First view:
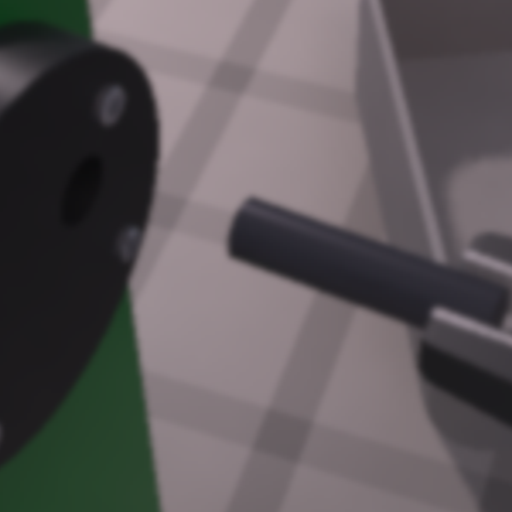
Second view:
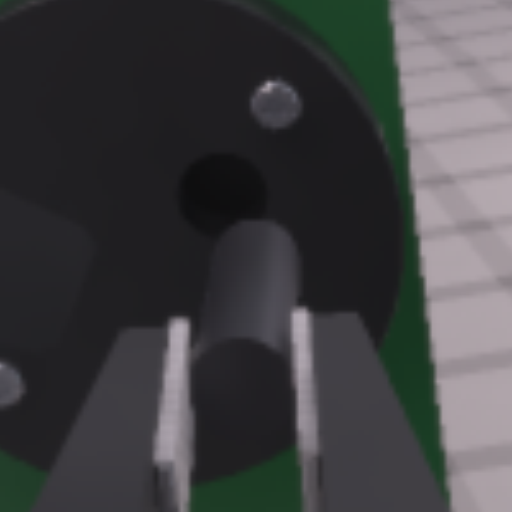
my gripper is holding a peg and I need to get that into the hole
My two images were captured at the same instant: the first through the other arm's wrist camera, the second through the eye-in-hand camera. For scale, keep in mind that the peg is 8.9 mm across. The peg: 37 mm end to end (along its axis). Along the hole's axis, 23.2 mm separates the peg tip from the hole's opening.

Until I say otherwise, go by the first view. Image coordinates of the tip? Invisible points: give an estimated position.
(243,227)

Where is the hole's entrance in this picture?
(82,191)

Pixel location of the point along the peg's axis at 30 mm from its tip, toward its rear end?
(449,303)

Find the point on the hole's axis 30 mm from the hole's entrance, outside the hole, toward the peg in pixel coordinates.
(274,269)

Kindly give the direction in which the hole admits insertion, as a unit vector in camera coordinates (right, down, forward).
[-0.89, -0.32, 0.32]

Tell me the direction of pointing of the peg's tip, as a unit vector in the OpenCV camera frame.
[-0.88, -0.28, 0.39]

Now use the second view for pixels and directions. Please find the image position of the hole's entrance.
(222,196)

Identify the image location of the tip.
(256,260)

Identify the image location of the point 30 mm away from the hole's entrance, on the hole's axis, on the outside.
(217,293)

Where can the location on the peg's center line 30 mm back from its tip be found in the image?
(244,362)

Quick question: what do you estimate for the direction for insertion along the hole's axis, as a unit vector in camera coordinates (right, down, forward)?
[0.06, -0.21, 0.98]

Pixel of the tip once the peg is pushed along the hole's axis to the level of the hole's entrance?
(255,189)

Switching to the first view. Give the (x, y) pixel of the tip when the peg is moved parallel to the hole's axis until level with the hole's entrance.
(97,169)

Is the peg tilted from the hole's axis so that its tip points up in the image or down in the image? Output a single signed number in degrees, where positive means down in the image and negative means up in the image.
1

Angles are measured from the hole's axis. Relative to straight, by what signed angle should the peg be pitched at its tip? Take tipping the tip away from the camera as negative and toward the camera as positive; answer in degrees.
+5°

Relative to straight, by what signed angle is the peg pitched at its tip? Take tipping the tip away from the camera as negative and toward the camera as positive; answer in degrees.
-5°

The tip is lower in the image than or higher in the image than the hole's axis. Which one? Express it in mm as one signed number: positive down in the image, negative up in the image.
-4

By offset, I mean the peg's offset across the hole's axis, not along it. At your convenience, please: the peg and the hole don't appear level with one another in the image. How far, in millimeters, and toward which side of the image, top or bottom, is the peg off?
Toward the top, 4 mm

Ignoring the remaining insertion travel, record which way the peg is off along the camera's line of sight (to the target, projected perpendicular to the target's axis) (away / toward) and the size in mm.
Away, 2 mm

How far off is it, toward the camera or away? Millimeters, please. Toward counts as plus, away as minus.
-2 mm
